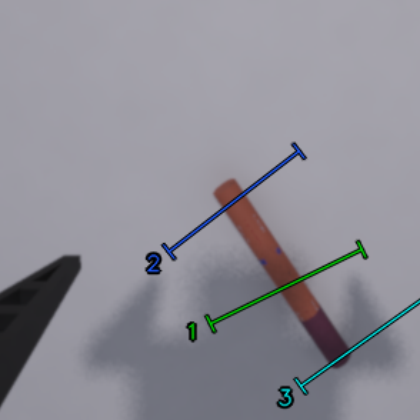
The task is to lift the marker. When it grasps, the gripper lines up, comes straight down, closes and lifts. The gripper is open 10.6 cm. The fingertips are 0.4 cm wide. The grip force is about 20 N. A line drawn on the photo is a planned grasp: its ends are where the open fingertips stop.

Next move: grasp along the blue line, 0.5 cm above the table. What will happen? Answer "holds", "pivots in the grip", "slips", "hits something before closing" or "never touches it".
holds
